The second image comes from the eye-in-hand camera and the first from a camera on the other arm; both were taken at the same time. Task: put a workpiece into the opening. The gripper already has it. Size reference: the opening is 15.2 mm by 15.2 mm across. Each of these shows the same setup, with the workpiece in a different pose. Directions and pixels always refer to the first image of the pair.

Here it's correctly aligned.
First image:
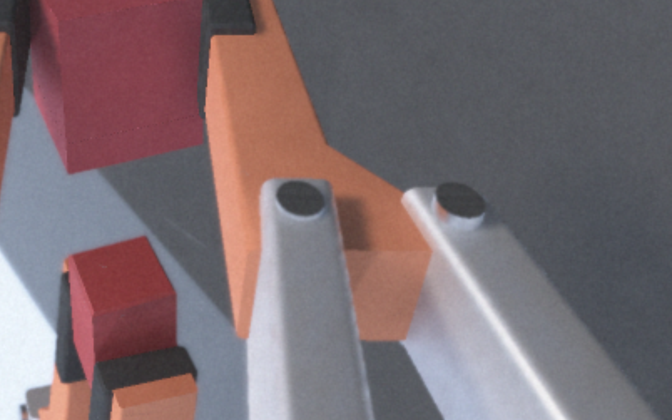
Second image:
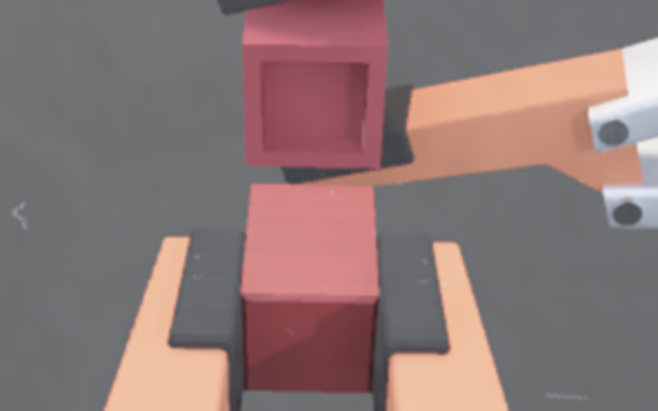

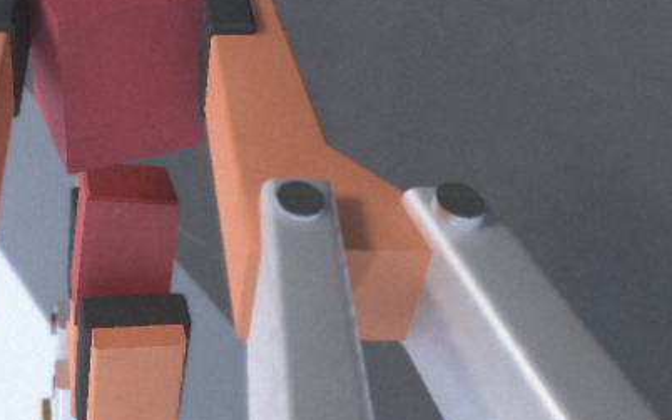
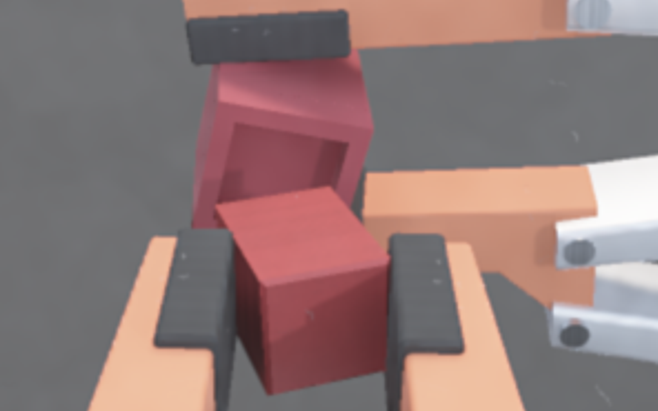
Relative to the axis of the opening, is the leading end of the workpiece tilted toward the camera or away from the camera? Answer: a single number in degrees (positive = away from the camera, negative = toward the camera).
15
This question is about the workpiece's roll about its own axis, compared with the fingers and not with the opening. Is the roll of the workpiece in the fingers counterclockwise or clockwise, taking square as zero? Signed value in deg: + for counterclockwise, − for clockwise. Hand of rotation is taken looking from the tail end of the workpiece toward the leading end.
3
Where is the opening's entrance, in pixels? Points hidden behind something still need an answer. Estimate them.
[114, 120]
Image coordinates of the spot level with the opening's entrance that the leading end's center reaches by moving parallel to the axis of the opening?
[126, 115]

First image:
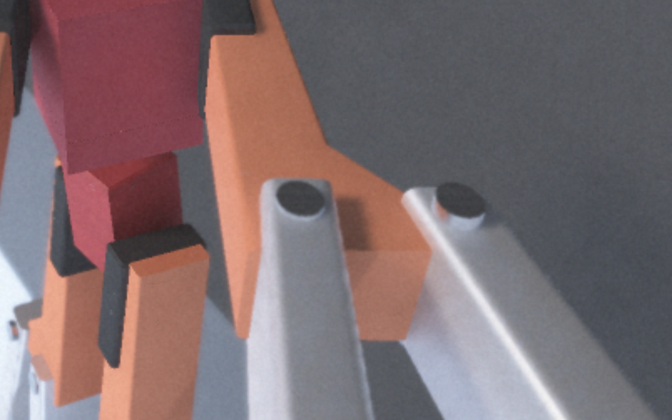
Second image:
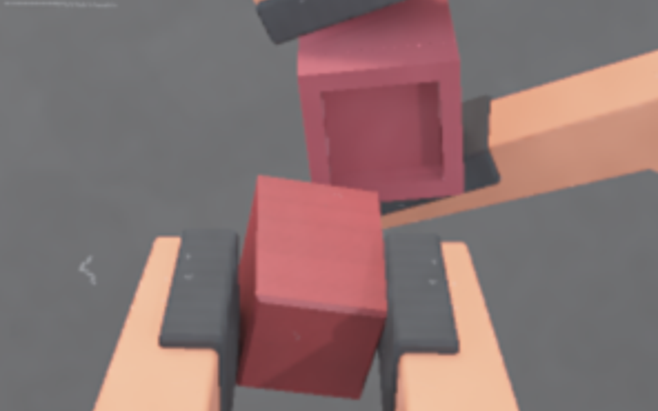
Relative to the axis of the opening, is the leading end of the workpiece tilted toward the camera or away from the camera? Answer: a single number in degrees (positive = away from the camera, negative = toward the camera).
1
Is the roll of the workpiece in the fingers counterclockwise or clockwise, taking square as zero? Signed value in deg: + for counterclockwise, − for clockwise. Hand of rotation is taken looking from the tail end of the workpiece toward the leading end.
-10
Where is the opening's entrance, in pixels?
[114, 120]
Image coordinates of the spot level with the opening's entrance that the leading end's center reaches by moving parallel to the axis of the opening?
[114, 83]

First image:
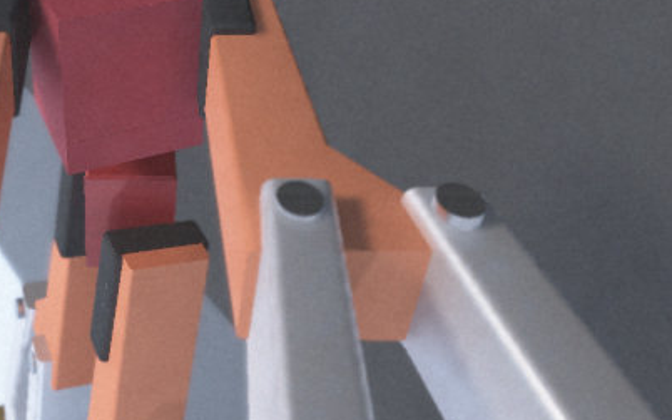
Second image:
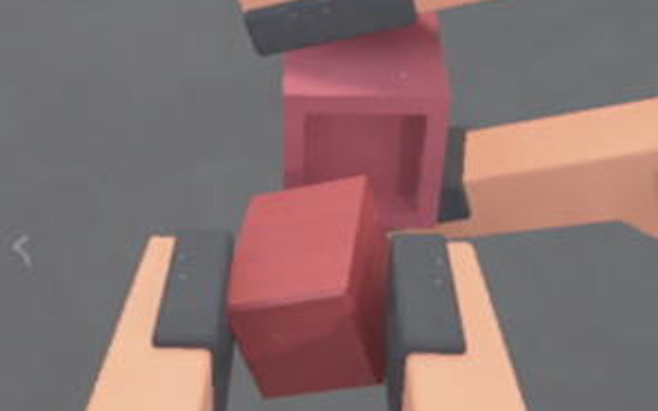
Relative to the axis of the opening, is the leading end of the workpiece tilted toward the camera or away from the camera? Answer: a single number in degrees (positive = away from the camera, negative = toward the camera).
-7
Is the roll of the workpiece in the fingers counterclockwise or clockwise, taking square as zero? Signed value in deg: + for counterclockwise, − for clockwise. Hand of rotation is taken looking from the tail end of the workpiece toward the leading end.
19
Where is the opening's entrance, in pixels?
[114, 120]
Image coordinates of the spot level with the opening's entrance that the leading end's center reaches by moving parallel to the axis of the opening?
[129, 100]

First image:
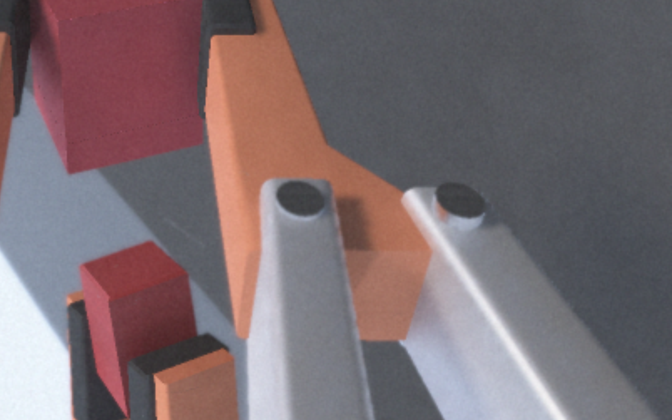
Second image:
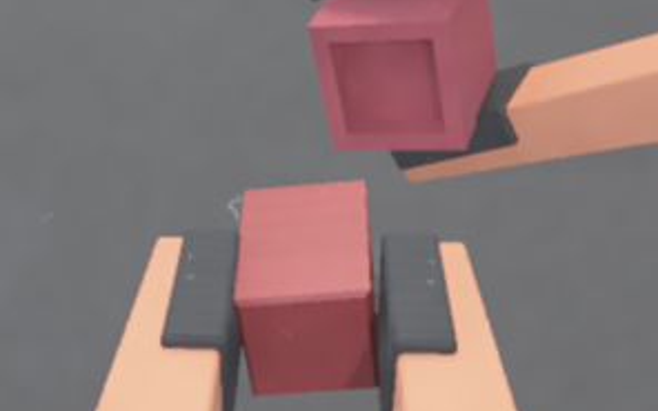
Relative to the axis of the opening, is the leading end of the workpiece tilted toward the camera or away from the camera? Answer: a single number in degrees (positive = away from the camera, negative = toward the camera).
16
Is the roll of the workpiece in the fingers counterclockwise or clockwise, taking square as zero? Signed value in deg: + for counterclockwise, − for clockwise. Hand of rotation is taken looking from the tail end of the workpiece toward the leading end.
7
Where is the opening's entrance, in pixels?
[114, 120]
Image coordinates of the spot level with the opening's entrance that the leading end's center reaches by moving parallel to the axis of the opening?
[126, 111]

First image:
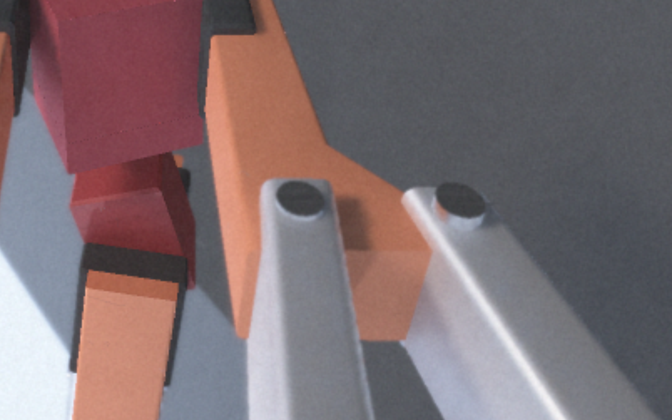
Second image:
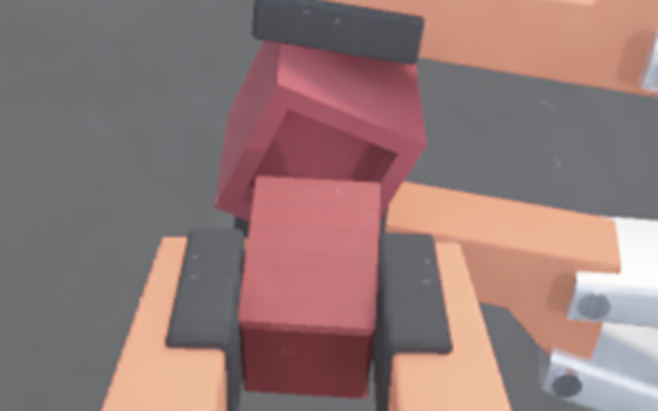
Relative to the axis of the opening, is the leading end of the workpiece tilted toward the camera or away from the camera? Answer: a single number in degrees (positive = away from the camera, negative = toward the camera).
-1
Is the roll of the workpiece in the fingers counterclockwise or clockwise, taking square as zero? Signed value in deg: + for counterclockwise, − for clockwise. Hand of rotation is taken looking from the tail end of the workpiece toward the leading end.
0
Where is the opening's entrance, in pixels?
[114, 120]
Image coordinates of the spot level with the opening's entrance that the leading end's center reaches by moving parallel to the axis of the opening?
[115, 121]
